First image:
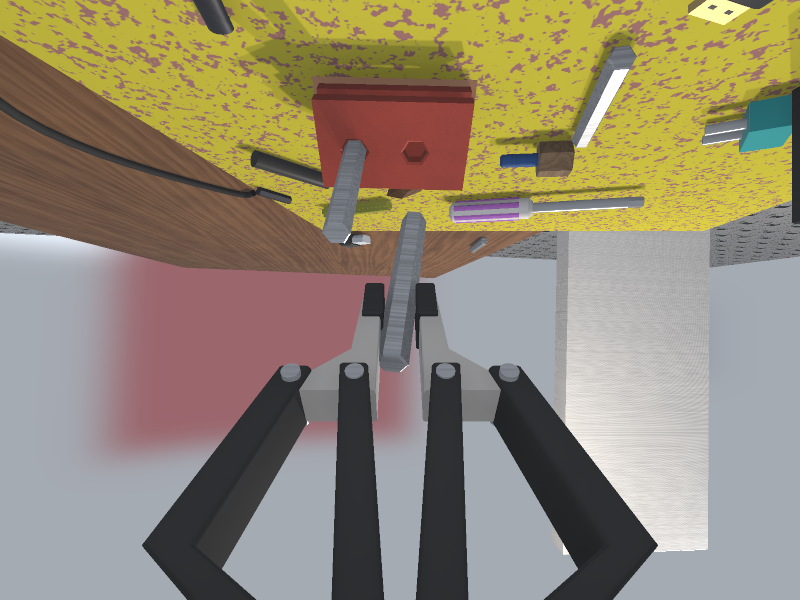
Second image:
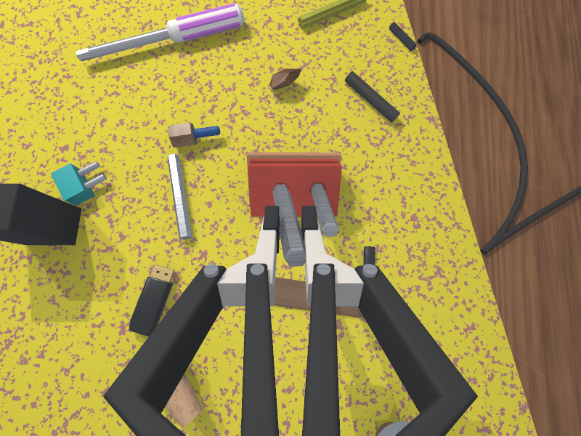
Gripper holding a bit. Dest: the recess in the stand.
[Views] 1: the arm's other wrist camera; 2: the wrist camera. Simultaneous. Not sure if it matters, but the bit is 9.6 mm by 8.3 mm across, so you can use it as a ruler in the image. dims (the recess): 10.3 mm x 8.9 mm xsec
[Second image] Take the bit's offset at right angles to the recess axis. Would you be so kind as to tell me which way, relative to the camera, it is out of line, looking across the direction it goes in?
Toward the camera
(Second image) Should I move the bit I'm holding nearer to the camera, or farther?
I should move it farther.
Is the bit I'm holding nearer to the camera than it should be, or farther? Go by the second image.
It's nearer than it should be.
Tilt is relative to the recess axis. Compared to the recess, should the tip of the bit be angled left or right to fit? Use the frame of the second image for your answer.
Right.
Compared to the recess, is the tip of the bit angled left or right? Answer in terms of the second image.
Left.
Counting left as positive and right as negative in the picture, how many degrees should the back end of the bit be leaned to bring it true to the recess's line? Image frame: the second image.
5°
